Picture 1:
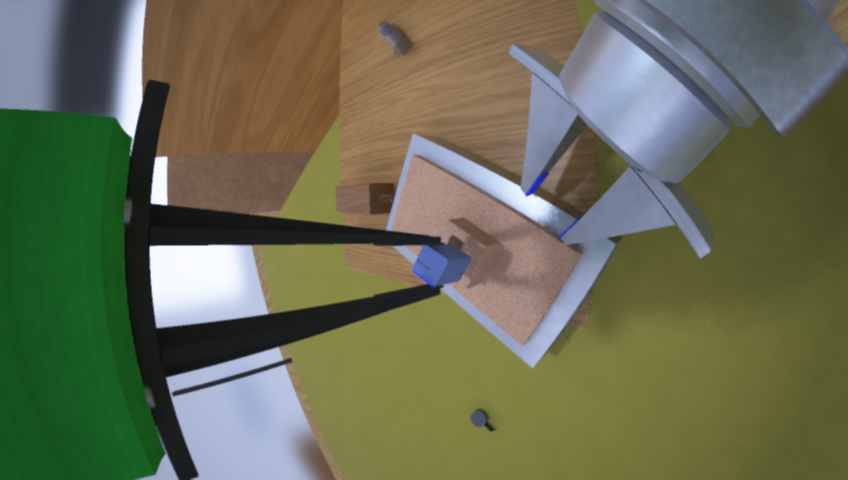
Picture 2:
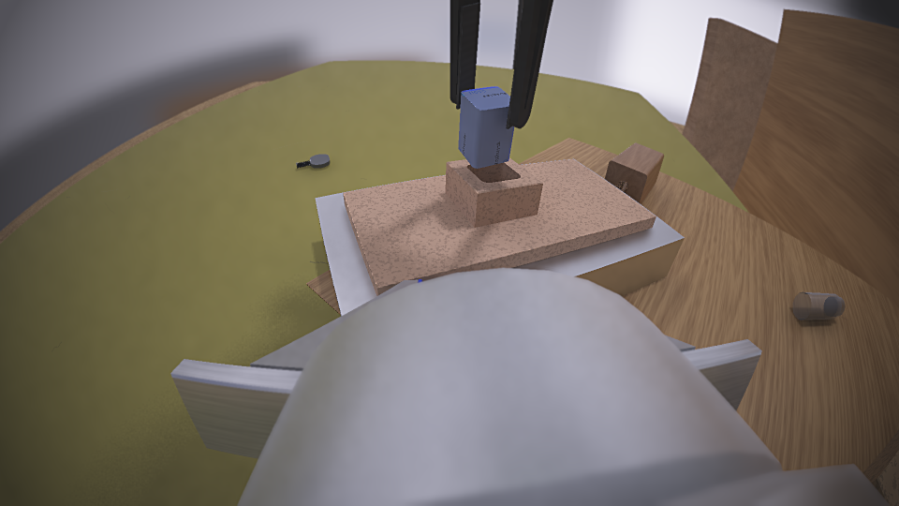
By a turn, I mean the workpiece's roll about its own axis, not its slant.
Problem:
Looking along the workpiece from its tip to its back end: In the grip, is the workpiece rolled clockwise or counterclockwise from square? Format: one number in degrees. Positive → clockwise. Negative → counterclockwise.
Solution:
-30

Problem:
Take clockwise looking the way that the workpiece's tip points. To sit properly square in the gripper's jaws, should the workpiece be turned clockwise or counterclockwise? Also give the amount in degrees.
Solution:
30° counterclockwise

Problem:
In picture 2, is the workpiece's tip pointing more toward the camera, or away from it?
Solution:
Away

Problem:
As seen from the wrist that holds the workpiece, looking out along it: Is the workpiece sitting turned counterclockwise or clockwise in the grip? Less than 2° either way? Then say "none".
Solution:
Clockwise

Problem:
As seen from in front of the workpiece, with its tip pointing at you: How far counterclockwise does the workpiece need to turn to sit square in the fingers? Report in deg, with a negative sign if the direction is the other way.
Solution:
-30
